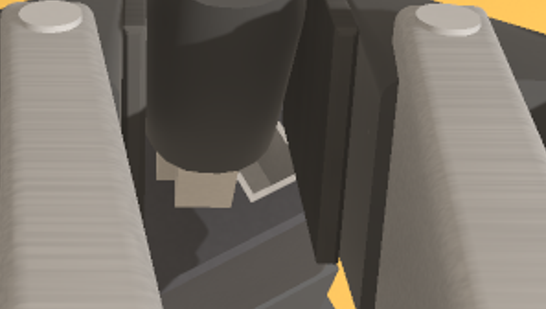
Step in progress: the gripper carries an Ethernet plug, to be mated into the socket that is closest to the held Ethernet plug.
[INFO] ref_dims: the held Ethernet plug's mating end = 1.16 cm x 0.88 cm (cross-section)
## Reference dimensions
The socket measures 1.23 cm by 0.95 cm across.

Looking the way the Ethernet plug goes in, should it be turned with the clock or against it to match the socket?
Against it
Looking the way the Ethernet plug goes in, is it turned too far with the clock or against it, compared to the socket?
With it
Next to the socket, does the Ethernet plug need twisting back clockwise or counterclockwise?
counterclockwise
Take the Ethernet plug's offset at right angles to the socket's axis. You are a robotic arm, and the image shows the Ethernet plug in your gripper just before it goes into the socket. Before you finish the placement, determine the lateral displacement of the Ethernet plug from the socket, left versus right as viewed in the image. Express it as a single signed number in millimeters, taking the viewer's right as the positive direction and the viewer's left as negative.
-5.9 mm
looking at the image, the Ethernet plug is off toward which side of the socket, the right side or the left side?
the left side
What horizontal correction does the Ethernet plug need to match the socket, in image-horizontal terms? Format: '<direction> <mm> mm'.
right 5.9 mm
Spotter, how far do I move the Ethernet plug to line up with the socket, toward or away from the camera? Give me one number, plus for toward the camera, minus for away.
-6.7 mm
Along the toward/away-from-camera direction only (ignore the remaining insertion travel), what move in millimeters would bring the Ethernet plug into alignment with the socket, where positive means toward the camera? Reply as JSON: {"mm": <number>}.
{"mm": -6.7}
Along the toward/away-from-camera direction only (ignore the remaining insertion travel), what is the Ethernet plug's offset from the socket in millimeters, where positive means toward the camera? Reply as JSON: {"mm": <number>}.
{"mm": 6.7}
